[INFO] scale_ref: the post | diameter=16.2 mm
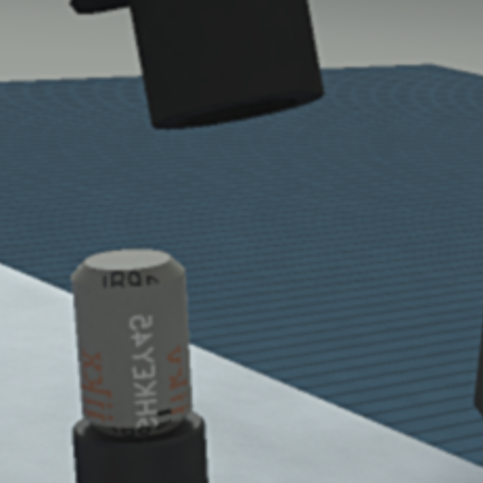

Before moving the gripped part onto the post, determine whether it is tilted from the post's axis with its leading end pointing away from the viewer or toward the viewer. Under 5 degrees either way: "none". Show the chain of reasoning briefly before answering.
If it were straight, the gripped part would be seen about 81° from end-on
It's seen about 96° from end-on
Its rear end leans 96 - 81 = 15° away from the viewer, so its leading end points toward the viewer
So: toward
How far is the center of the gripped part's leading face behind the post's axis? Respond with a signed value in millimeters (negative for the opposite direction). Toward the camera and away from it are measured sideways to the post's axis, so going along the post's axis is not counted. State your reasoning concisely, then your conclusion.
Leading end at [238, 112], post at [127, 259]
Gap along the axis ≈ 21.9 mm
Pushed straight on, it lands at [245, 274]
Its miss has a component of 21.2 px toward the viewer
Scale that way ≈ 1.68 px/mm
Offset = 21.2 / 1.68 = 12.6 mm
So: -12.6
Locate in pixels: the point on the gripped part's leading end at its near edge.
[237, 102]
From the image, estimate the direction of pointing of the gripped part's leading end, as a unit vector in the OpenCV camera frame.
[0.18, 0.98, 0.09]
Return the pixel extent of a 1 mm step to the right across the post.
7.1
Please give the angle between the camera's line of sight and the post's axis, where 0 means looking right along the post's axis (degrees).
77 degrees
